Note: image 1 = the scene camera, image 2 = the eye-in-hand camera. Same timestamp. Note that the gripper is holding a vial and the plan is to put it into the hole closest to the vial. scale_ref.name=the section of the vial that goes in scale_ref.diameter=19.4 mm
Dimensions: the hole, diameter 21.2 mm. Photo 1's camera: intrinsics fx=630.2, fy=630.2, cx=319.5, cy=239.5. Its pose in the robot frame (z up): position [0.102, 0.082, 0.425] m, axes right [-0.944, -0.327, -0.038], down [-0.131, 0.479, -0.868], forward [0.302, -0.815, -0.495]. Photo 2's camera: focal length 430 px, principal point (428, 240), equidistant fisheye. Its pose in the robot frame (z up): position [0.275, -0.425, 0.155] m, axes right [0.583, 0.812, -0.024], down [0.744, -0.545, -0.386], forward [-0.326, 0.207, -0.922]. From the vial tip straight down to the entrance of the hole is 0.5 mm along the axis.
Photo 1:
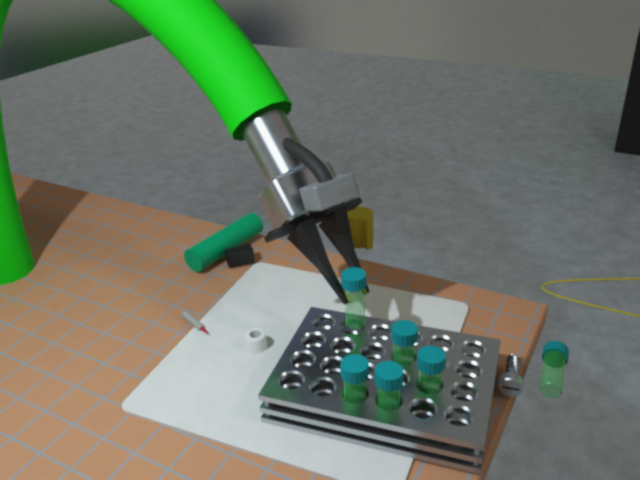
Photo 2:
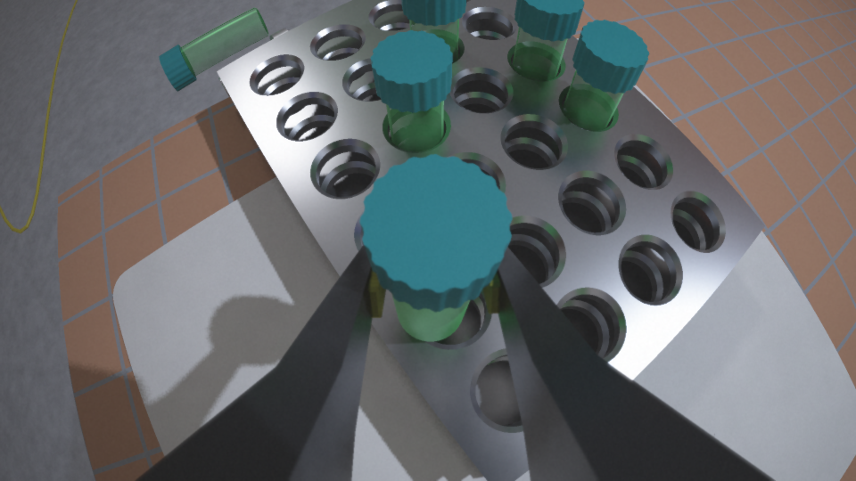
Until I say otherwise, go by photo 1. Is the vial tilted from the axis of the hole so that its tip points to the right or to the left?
right
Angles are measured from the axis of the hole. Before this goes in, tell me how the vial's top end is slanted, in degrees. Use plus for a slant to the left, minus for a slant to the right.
+2°
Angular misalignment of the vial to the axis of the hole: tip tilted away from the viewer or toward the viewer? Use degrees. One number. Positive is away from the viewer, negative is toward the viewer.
1
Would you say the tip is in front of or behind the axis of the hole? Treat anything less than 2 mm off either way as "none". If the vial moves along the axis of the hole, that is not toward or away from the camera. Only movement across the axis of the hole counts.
behind
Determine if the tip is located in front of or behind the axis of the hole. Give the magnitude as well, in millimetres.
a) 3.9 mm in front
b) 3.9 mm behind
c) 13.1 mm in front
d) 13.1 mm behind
b
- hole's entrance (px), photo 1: (351, 326)
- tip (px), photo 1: (355, 324)
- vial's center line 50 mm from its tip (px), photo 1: (354, 283)
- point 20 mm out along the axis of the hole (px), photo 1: (351, 310)
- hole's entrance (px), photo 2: (450, 308)
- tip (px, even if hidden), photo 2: (430, 309)
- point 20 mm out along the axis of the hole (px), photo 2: (452, 289)
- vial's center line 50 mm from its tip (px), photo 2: (434, 244)
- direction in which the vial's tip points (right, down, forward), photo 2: [-0.01, 0.39, 0.92]
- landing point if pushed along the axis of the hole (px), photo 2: (430, 309)
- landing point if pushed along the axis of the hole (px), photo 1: (355, 324)
